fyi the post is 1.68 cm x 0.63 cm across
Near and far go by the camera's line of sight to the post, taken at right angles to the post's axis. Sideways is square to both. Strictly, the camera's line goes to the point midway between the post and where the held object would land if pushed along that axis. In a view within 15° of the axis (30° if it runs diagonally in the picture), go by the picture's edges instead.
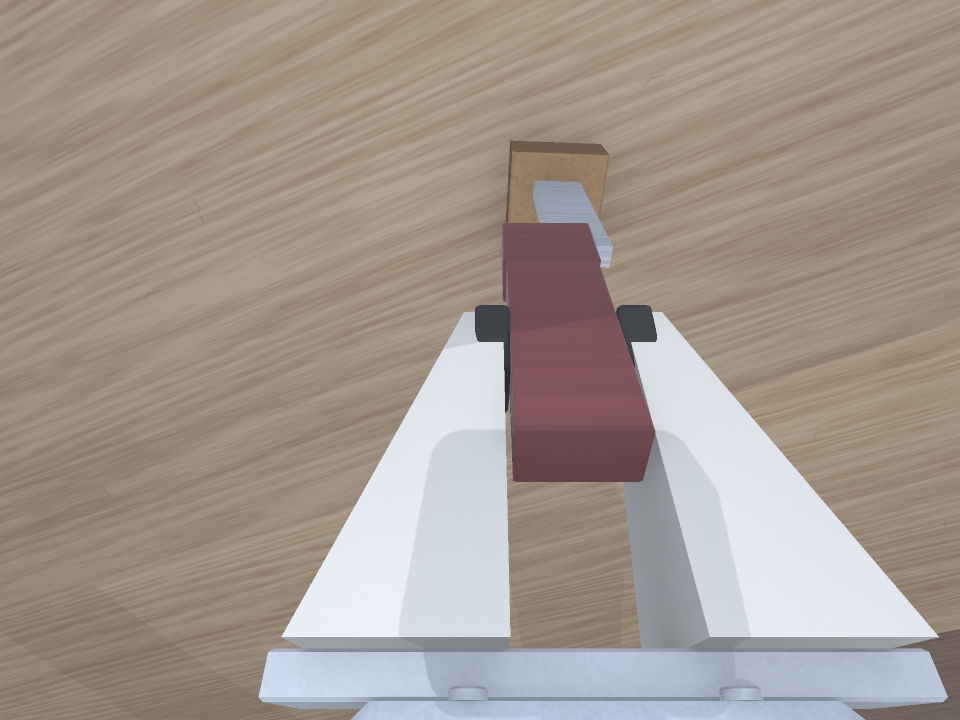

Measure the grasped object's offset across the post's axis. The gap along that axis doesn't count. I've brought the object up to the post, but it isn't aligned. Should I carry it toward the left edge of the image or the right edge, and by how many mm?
The right edge, 8 mm
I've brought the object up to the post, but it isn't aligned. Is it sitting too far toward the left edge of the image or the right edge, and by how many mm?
The left edge, 8 mm
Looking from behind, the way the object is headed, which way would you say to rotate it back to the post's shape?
Clockwise.
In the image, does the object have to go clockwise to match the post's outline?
Yes.
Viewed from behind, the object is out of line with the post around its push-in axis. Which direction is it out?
Counterclockwise
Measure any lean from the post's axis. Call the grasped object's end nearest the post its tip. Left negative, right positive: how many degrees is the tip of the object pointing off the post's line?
2°
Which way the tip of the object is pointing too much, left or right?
It points too much to the right.
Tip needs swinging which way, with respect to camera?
Away from the camera.
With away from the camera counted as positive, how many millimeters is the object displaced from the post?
-9 mm
